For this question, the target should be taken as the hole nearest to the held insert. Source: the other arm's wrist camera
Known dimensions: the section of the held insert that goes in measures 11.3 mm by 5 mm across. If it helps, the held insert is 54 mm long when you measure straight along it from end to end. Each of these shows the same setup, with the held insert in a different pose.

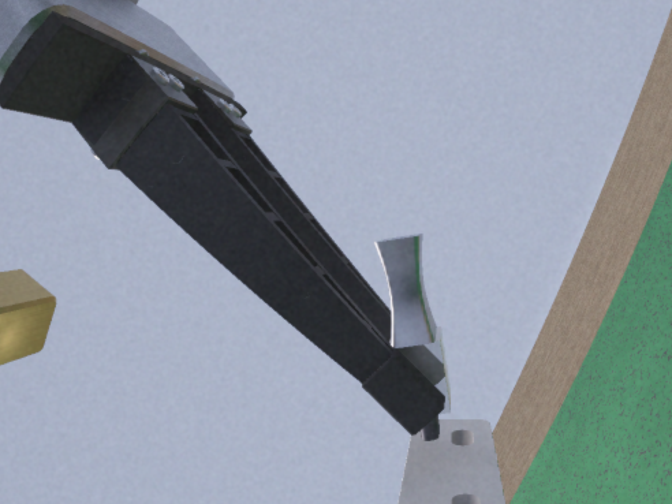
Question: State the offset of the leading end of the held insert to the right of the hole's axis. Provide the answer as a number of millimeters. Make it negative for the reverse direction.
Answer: -9.0
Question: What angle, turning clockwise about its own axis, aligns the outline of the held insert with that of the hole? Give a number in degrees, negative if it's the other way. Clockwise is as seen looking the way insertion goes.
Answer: 0
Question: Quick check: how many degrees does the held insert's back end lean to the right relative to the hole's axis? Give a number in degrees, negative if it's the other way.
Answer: -8
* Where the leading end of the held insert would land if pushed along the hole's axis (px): [431, 450]
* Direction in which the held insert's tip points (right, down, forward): [0.15, 0.98, 0.13]

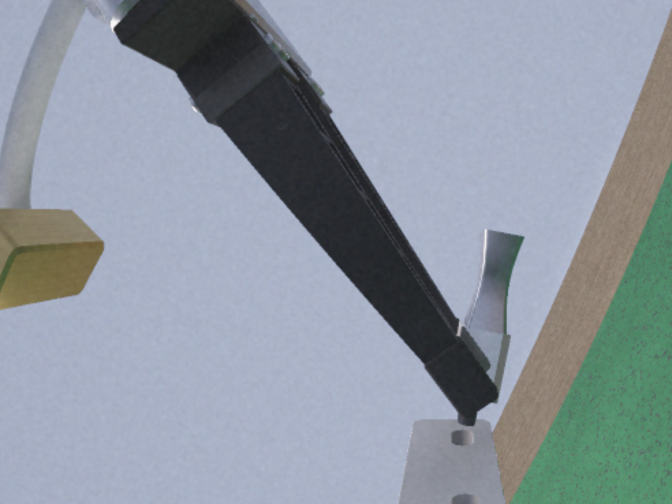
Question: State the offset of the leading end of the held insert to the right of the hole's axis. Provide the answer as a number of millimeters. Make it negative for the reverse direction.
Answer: 1.0
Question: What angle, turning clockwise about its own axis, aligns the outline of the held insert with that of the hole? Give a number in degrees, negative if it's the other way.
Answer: 0
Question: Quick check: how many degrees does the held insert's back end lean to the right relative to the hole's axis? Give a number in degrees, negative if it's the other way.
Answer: 11
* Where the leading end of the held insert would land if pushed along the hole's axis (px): [465, 439]
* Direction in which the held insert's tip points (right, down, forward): [-0.18, 0.98, 0.04]
